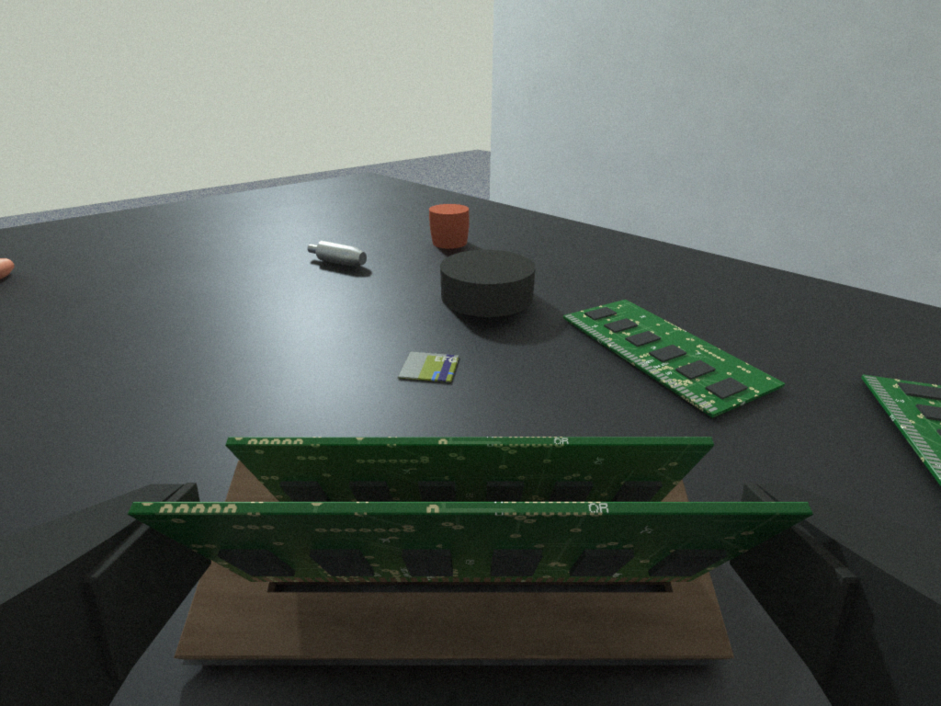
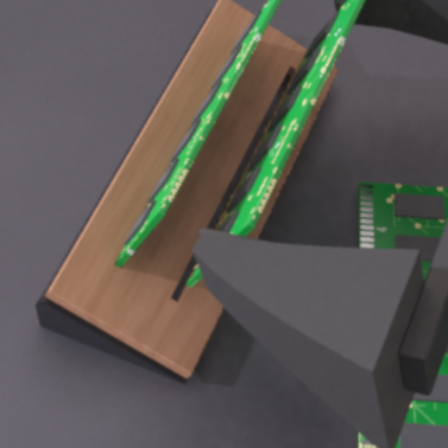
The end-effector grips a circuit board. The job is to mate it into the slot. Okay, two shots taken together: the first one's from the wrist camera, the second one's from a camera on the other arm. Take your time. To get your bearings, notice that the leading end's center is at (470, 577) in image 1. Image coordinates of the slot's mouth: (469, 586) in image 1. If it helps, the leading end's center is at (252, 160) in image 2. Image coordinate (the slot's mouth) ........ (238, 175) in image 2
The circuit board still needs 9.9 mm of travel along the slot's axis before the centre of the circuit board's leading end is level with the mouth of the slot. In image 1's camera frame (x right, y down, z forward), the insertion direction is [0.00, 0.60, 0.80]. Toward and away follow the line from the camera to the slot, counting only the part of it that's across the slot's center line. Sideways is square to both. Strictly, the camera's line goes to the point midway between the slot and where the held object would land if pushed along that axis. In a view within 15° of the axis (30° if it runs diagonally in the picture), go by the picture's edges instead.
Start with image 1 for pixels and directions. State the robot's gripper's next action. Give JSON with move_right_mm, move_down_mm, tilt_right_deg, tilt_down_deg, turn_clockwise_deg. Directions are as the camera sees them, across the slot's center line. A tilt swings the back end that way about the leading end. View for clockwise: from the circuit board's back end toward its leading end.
{"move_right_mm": -0.1, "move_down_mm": -0.2, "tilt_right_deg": 0, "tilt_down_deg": 0, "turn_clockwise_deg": 0}
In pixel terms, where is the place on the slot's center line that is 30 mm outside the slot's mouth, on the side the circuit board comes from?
(469, 549)
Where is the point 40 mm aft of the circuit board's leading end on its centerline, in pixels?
(470, 509)
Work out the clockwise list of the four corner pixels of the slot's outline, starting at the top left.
(276, 580), (663, 580), (666, 592), (273, 592)
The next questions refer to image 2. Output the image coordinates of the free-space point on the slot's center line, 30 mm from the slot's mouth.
(282, 126)
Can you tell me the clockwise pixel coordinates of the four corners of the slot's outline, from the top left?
(288, 69), (295, 73), (180, 298), (172, 293)
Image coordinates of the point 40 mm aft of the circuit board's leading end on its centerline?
(318, 88)
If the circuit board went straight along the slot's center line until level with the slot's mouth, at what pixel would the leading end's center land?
(238, 175)
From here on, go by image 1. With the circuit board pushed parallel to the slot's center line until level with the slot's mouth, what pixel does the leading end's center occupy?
(470, 587)
